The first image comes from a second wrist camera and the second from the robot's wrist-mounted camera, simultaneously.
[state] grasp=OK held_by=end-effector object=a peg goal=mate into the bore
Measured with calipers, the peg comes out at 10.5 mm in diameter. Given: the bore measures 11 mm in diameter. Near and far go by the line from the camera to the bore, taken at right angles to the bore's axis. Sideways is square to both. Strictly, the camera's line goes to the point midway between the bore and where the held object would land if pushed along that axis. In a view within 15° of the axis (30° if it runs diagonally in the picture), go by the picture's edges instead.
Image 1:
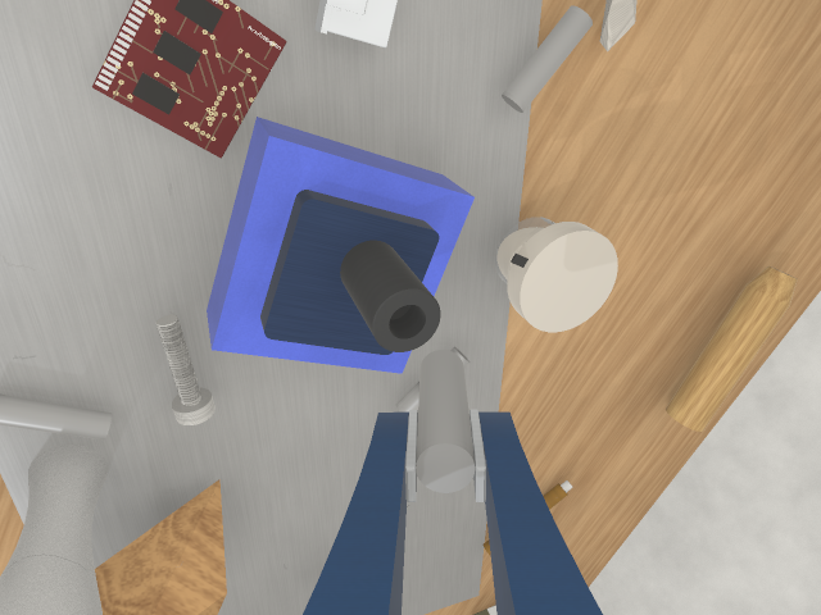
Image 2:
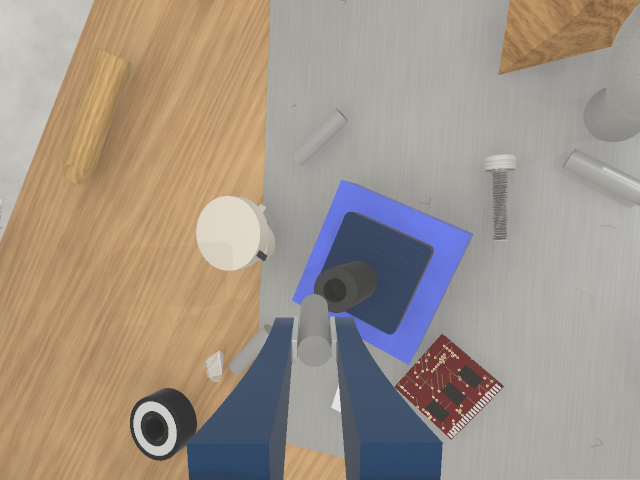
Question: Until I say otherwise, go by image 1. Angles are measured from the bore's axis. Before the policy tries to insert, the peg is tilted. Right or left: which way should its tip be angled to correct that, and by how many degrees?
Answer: Left, 14 degrees
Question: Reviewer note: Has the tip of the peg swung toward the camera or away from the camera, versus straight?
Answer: The tip has swung 19° away from the camera.
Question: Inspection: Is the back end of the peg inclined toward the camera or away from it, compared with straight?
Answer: The back end is inclined 19° toward the camera.
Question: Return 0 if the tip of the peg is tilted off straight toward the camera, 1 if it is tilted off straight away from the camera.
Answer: 1
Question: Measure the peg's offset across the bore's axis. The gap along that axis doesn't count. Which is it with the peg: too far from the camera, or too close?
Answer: Too close to the camera, 2.7 mm.
